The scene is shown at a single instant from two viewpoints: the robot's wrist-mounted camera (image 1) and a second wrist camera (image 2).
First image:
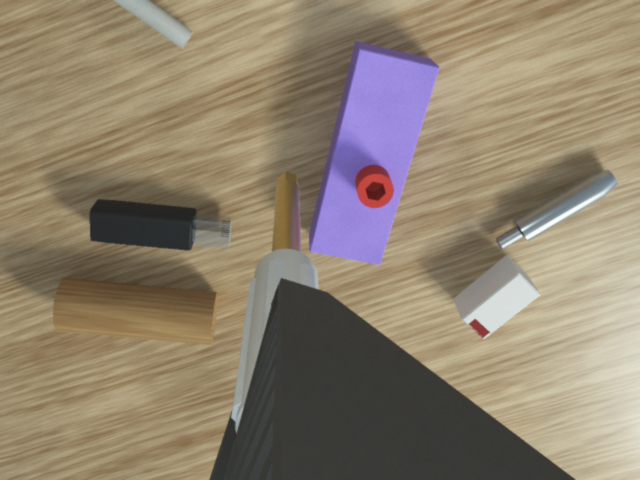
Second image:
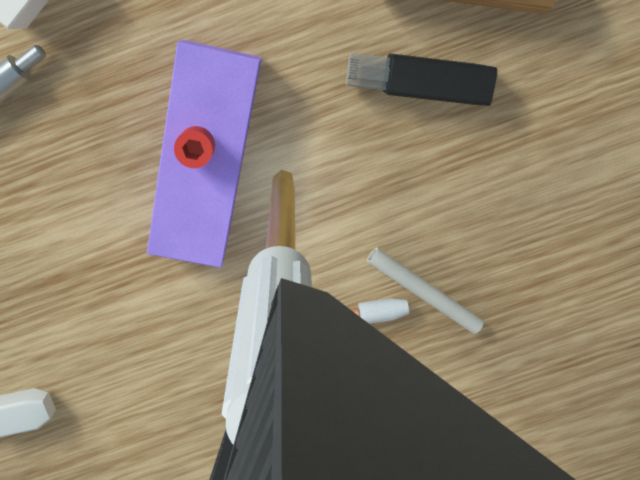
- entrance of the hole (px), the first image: (375, 191)
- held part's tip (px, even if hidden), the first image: (287, 181)
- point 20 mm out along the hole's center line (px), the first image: (381, 212)
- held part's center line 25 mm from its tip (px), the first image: (287, 205)
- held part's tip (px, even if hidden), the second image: (283, 179)
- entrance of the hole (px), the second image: (193, 149)
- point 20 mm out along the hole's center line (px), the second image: (184, 161)
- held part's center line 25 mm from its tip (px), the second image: (282, 203)
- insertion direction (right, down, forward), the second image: [-0.05, -0.33, 0.94]
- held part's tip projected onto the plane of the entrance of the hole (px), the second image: (283, 171)
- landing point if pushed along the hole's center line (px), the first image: (288, 170)
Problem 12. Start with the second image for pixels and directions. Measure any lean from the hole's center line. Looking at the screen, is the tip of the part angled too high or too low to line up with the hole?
Too high
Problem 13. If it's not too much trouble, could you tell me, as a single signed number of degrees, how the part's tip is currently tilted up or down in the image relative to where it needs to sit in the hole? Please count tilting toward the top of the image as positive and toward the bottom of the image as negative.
+3°
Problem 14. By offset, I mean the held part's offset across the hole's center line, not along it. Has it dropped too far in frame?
Yes
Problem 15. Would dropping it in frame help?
No
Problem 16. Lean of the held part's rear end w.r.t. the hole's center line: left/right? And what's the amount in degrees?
left, 1 degree
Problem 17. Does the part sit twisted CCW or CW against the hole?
It sits twisted 7° CW.
